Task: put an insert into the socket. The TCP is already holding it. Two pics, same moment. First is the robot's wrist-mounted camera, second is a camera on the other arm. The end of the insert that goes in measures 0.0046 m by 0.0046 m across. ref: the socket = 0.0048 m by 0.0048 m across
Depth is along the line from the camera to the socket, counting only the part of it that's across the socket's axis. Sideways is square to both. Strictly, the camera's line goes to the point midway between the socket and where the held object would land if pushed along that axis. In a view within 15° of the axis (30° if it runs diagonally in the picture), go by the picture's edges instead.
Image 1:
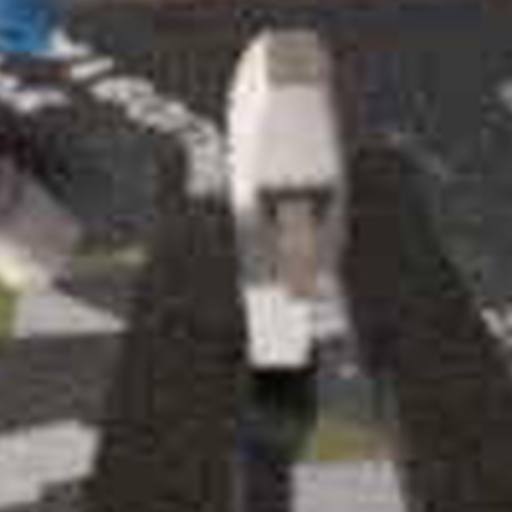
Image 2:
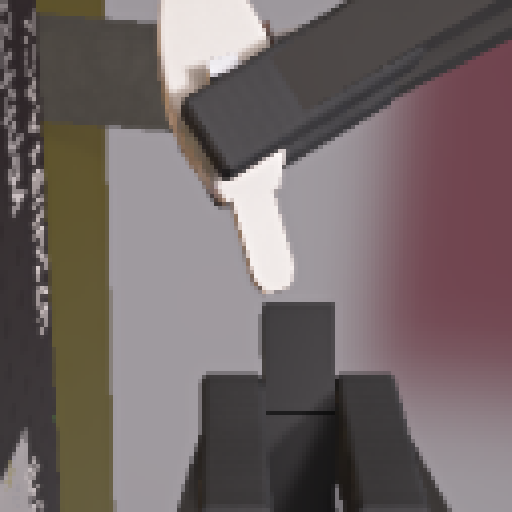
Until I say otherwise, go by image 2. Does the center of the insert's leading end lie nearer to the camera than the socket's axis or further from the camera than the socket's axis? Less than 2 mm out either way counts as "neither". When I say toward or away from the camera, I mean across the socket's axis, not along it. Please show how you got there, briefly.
Image 2: tip at (277, 291), socket at (296, 308)
Image 1: tip at (277, 352), socket at (276, 381)
Let g be the gap along the axis, d the offset away from image 2's camera, and s the offset to the right in image 2
s ≈ -2.1 mm
In image 2 it looks 2.0 mm out along the axis: 0.98 g - 0.19 d = 2.0
In image 1 it looks -0.9 mm across the axis (right is positive): 0.95 d + 0.31 s = -0.9
Solving: g = 2.0 mm, d = -0.3 mm
So: neither
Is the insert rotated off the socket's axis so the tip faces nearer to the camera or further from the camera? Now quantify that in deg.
Further, 7 deg
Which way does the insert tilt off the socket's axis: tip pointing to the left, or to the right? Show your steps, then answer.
Tip at (277, 291)
30 mm back along its center line: (206, 37)
If it were straight, that would be at (274, 38)
The difference has a component of 66.8 px to the left
At about 8.7 px/mm, that's 66.8 / 8.7 = 7.7 mm
Its tail end leans asin(7.7 / 30) = 15° that way, so its tip points to the right
So: Right
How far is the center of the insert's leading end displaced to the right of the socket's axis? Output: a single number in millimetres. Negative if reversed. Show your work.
Tip at (277, 291), socket at (296, 308)
Gap along the axis ≈ 2.0 mm
Pushed straight in, it lands at (277, 308)
Its miss has a component of 19.0 px to the left
Scale that way ≈ 9.0 px/mm
Offset = 19.0 / 9.0 = 2.1 mm
So: -2.1
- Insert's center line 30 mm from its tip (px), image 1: (288, 124)
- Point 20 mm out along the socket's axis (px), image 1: (310, 297)
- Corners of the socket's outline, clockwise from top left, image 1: (250, 355), (301, 358), (302, 408), (250, 405)
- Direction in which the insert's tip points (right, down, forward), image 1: [0.02, 0.73, 0.68]
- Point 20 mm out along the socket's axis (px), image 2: (293, 137)
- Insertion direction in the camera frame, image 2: [0.00, 0.98, -0.19]
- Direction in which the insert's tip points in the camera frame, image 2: [0.26, 0.96, -0.09]
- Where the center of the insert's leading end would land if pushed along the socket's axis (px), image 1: (274, 359)
